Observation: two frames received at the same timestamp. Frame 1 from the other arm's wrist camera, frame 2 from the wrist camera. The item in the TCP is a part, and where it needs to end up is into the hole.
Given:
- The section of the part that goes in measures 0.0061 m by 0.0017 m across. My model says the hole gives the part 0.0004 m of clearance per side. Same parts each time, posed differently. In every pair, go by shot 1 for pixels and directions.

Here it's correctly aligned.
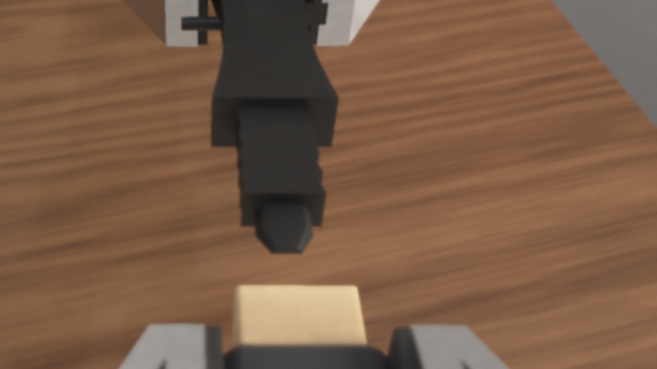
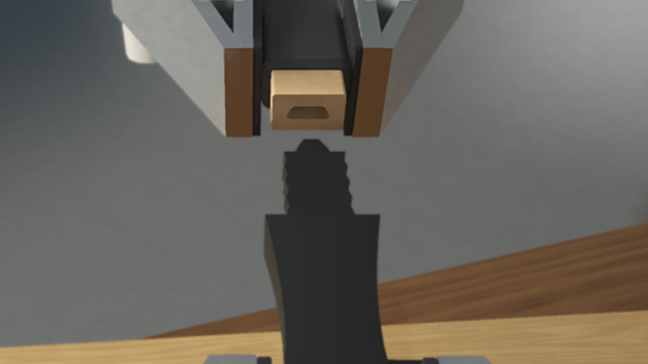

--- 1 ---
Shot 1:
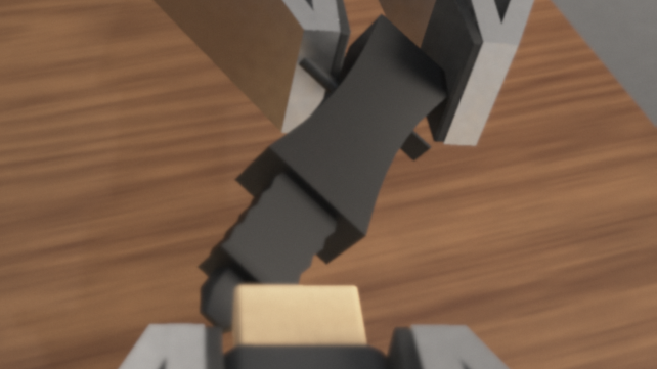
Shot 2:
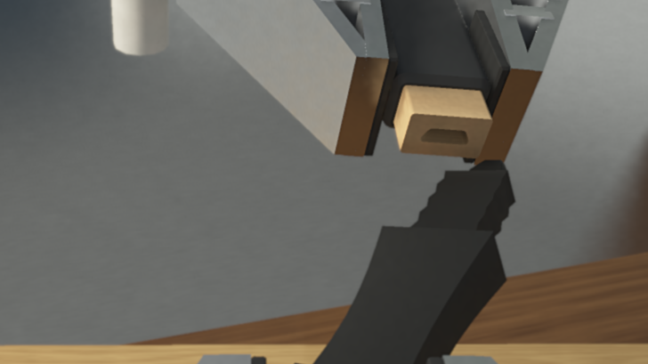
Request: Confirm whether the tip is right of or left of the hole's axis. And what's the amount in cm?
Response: Left, 0.79 cm
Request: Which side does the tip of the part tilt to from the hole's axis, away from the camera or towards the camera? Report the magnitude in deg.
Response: Towards, 8 degrees
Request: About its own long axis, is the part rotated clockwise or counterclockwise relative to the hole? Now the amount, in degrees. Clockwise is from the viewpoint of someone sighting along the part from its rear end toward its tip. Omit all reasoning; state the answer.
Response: Counterclockwise, 30 degrees
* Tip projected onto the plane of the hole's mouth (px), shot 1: (213, 328)

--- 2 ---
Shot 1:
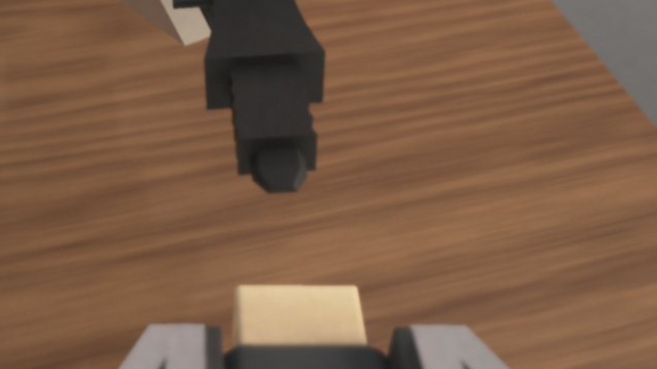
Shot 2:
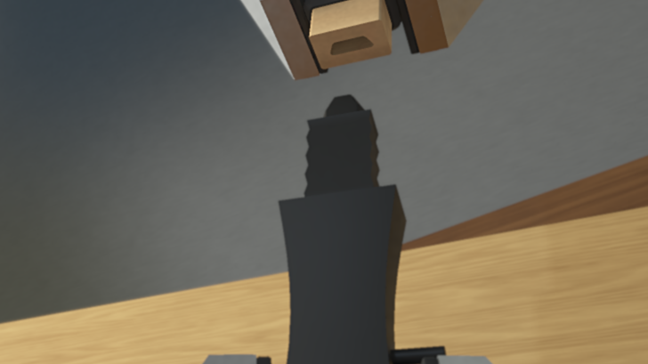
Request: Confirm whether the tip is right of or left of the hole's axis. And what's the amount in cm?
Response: Right, 0.03 cm
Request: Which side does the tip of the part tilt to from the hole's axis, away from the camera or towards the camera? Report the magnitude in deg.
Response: Towards, 3 degrees
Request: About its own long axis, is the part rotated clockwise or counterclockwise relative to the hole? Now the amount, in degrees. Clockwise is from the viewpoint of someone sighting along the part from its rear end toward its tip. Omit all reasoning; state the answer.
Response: Clockwise, 3 degrees
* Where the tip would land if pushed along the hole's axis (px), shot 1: (294, 295)

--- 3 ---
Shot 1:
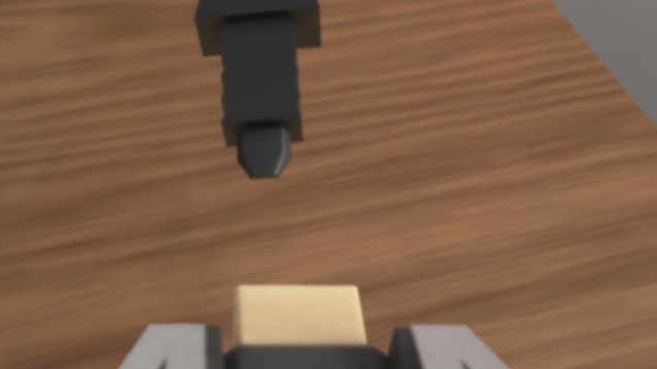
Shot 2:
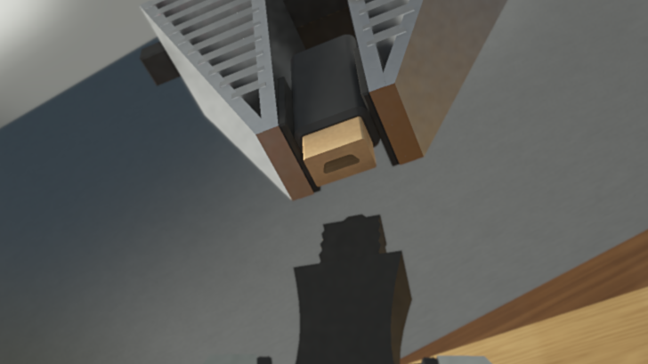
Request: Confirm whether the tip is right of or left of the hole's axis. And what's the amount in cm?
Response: Left, 0.16 cm
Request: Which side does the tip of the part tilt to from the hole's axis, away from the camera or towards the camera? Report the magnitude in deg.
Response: Away, 16 degrees
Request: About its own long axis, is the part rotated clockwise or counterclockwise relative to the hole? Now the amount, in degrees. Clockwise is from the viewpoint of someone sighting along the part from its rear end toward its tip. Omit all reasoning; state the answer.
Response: Clockwise, 9 degrees
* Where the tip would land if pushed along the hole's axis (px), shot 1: (275, 300)
